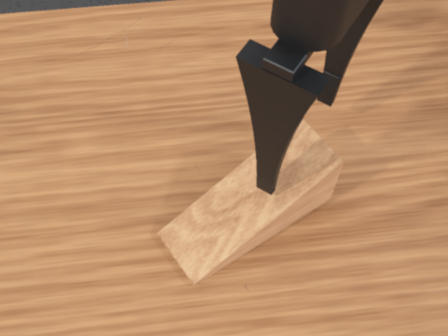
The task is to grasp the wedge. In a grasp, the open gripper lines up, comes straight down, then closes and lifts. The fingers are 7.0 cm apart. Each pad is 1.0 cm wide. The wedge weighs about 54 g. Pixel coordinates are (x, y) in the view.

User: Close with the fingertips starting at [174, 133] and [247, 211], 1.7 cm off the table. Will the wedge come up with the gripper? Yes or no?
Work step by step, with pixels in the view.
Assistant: Way in: a finger hits the wedge at [255, 203].
Answer: No
